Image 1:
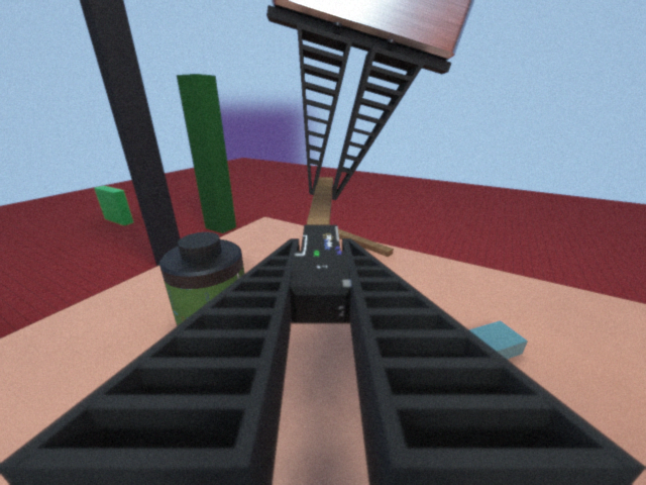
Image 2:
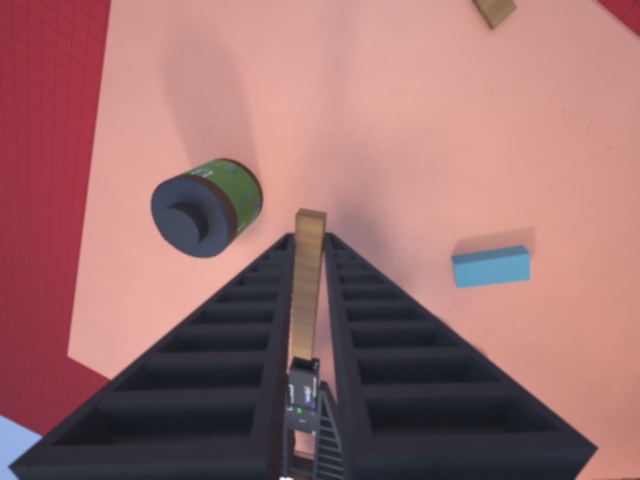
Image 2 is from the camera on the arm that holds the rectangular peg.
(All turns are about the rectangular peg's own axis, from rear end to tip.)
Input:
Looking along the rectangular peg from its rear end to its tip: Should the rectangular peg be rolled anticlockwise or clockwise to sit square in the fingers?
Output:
Anticlockwise
